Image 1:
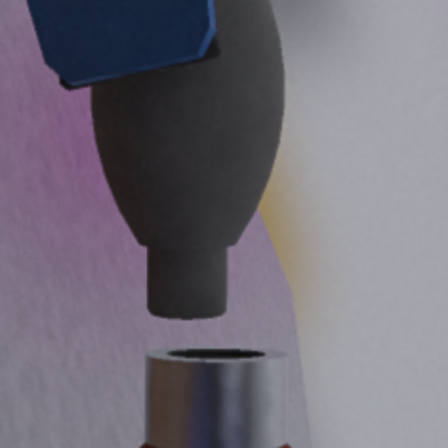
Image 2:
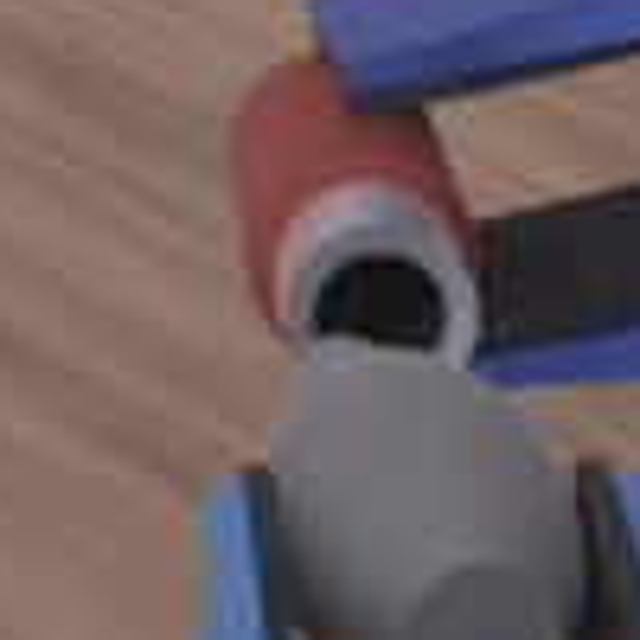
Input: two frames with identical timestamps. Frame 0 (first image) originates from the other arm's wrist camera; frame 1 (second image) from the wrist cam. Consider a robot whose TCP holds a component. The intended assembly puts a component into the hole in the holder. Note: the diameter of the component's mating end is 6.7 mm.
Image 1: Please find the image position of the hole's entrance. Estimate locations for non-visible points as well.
[216, 353]
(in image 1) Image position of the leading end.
[187, 312]
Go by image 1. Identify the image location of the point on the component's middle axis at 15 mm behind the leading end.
[187, 134]
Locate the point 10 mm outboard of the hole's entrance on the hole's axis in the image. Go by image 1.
[217, 229]
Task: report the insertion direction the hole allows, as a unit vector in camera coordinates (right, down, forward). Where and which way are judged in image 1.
[-0.01, 1.00, -0.06]
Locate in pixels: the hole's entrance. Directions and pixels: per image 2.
[380, 317]
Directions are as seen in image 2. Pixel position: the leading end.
[337, 390]
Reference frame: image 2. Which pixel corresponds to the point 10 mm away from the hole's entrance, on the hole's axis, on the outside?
[401, 387]
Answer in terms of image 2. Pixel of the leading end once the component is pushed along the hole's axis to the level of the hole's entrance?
[331, 368]
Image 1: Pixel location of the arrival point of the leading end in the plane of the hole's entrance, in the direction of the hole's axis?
[187, 348]
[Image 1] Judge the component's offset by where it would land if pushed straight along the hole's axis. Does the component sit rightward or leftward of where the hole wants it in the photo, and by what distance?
Leftward, 2.4 mm
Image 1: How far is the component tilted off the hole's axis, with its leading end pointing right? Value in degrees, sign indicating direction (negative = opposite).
0
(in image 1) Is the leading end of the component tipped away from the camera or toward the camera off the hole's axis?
away
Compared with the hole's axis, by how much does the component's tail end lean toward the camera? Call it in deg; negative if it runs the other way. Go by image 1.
+7
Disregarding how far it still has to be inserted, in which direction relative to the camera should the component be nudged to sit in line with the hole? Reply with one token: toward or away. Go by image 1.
toward
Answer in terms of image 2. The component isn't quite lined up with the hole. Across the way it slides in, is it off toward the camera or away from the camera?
away
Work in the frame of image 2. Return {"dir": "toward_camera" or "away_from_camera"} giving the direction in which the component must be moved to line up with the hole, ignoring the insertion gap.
{"dir": "toward_camera"}
